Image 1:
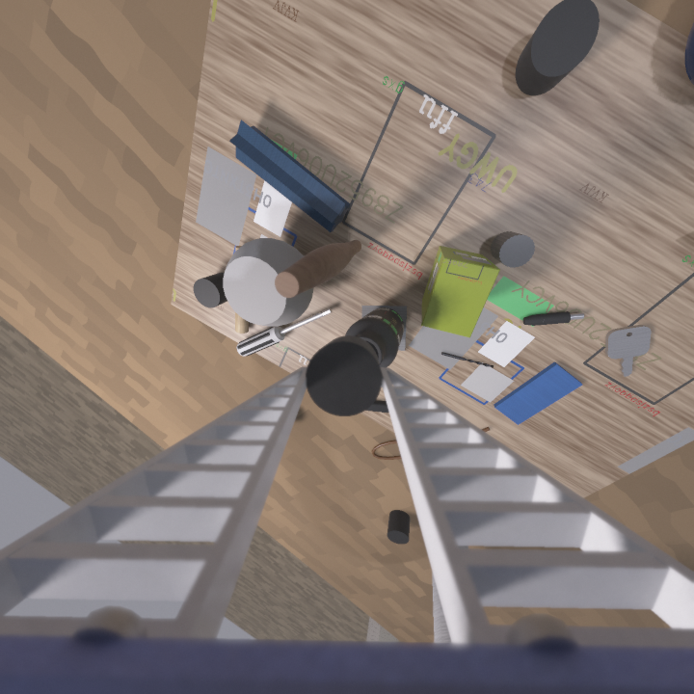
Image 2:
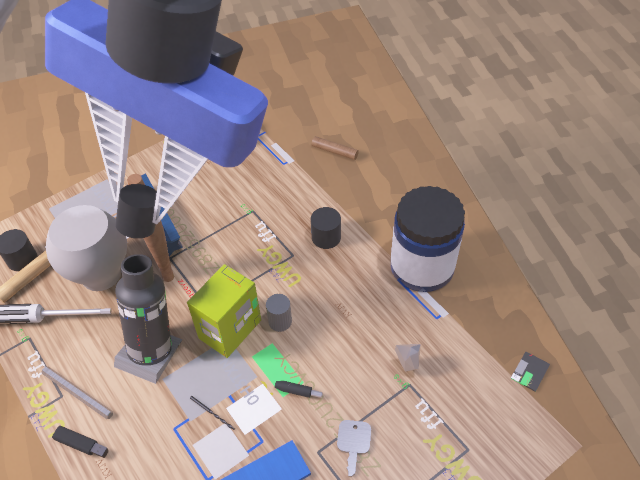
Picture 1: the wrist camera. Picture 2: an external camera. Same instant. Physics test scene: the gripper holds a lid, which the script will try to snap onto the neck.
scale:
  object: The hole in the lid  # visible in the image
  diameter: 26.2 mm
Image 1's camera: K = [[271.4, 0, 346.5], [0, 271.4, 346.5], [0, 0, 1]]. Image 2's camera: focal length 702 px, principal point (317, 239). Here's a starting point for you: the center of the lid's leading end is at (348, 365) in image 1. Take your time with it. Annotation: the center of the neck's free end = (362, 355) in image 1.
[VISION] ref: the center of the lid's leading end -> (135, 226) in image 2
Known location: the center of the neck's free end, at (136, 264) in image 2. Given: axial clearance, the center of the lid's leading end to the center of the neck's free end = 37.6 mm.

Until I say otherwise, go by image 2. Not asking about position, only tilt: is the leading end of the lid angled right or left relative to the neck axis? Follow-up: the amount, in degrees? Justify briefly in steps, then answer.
Leading end at (135, 226)
30 mm back along its center line: (139, 196)
If it were straight, that would be at (130, 196)
The difference has a component of 8.7 px right
At about 1.32 px/mm, that's 8.7 / 1.32 = 6.6 mm
Its tail end leans asin(6.6 / 30) = 13° that way, so its leading end points left
Final answer: 13° left

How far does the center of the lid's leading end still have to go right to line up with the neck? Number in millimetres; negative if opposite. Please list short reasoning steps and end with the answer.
Leading end at (135, 226), neck at (136, 264)
Gap along the axis ≈ 37.6 mm
Pushed straight on, it lands at (140, 260)
Its miss has a component of 4.3 px right
Scale that way ≈ 1.23 px/mm
Offset = 4.3 / 1.23 = 3.5 mm
Final answer: -3.5

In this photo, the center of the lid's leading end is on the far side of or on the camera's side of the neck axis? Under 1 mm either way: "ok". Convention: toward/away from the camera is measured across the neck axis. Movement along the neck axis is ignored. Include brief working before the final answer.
Image 2: leading end at (135, 226), neck at (136, 264)
Image 1: leading end at (348, 365), neck at (362, 355)
Let g be the gap along the axis, d the offset away from image 2's camera, and s the offset to the right in image 2
s ≈ 3.5 mm
In image 2 it looks 30.4 mm out along the axis: 0.74 g + 0.68 d = 30.4
In image 1 it looks -2.8 mm across the axis (right is positive): -0.96 d + 0.28 s = -2.8
Solving: g = 37.5 mm, d = 3.9 mm
Final answer: Far side
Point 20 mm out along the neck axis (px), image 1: (355, 365)
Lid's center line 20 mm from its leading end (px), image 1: (345, 373)
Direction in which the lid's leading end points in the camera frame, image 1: [0.08, -0.12, 0.99]
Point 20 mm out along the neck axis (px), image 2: (133, 246)
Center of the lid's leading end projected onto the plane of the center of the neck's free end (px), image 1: (362, 348)
